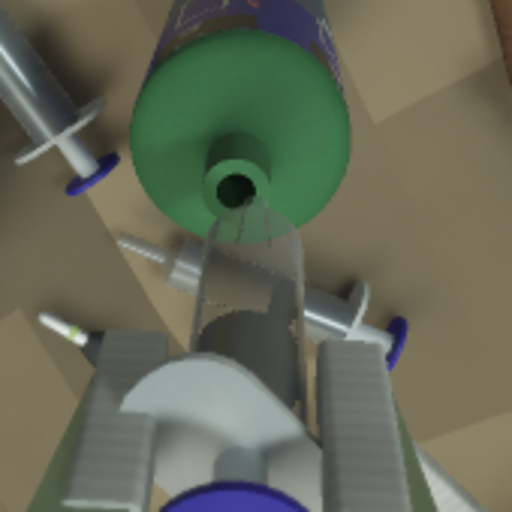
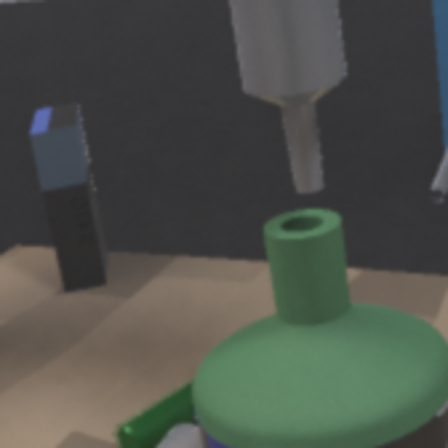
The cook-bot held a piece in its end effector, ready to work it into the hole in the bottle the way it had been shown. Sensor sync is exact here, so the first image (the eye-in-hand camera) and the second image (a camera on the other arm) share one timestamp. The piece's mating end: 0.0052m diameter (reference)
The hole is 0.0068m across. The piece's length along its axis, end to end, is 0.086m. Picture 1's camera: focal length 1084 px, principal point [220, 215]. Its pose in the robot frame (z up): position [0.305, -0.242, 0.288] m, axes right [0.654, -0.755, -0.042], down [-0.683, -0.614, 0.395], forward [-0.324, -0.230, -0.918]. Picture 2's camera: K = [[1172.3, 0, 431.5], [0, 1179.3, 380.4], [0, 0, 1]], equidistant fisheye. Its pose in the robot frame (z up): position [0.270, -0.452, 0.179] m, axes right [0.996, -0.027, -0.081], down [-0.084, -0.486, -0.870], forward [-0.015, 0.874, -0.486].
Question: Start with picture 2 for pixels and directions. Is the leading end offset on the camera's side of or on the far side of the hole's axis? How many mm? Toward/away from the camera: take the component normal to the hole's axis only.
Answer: Camera's side, 2.8 mm
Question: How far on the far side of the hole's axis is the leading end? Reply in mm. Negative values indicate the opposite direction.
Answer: -2.8
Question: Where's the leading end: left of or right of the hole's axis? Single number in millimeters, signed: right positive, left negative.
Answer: +1.9
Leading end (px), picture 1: [255, 207]
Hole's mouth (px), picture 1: [236, 191]
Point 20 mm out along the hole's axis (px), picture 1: [232, 240]
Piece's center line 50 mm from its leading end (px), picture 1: [246, 366]
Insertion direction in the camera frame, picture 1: [0.04, -0.39, 0.92]
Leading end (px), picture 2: [309, 188]
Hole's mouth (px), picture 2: [302, 223]
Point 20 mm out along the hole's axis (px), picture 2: [285, 98]
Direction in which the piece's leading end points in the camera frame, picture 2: [0.10, 0.87, 0.48]
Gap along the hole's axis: 6.5 mm
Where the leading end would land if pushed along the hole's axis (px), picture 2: [315, 228]
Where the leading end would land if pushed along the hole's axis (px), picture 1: [255, 192]
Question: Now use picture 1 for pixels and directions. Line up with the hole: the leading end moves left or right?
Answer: Left
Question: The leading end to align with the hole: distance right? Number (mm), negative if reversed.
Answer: -3.4
